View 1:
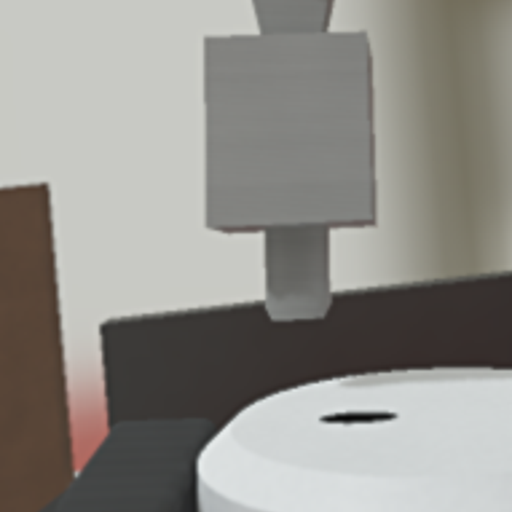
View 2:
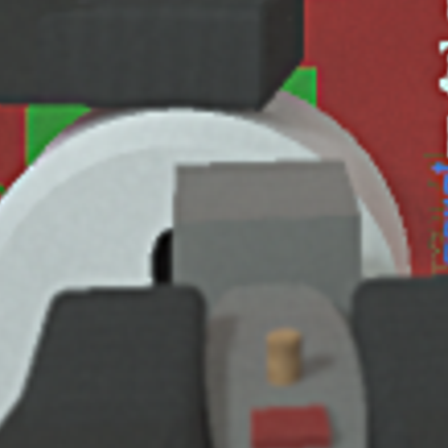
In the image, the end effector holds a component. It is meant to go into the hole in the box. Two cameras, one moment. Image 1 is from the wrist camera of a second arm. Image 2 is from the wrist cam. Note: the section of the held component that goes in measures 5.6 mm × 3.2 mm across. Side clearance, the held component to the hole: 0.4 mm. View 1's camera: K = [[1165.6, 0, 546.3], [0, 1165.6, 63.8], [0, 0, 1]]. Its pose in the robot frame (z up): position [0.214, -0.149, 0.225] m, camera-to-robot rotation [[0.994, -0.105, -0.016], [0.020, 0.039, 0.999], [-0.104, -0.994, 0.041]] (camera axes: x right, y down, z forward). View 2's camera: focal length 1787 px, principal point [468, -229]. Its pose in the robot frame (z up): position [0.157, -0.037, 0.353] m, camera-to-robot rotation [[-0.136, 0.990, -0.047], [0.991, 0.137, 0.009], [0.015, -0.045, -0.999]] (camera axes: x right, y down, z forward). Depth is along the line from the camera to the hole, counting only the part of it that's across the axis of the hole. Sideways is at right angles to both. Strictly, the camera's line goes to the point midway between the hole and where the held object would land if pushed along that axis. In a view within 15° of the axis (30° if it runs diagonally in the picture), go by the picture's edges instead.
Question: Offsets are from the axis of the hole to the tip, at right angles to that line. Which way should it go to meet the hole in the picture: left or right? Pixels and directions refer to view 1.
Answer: Right
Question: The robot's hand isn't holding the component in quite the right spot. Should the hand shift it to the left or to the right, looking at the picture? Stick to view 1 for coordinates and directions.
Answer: It should shift it to the right.
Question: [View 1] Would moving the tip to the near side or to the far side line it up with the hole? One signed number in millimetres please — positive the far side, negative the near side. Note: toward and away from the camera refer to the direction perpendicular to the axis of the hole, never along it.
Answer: -8.1
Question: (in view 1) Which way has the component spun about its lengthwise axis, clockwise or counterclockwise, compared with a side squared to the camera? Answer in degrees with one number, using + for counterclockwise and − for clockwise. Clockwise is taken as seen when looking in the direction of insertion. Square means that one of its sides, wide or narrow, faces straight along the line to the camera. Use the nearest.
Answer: -5.7
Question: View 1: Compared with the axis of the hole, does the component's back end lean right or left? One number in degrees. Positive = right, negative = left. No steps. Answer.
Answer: -1.2
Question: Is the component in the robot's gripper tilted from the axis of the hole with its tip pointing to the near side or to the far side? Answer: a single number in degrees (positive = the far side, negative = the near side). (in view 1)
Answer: -8.4
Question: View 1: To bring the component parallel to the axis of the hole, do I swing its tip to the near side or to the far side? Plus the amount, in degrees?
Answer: Far side, 8.4 degrees
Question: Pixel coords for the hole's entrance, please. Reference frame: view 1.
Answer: [358, 417]
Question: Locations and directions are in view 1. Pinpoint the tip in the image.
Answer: [298, 319]
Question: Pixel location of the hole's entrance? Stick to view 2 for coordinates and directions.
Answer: [173, 265]
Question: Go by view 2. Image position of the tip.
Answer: [256, 224]
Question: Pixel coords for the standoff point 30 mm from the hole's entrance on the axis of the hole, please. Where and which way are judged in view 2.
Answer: [100, 413]
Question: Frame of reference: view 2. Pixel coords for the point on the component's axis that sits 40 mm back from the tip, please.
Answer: [277, 412]
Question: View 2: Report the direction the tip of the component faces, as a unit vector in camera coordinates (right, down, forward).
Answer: [-0.15, -0.02, 0.99]
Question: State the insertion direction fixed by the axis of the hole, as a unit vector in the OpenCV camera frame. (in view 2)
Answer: [0.00, -0.05, 1.00]
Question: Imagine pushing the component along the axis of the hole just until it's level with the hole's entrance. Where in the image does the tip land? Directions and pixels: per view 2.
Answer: [266, 199]
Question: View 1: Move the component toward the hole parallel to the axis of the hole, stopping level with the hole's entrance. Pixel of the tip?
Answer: [298, 396]
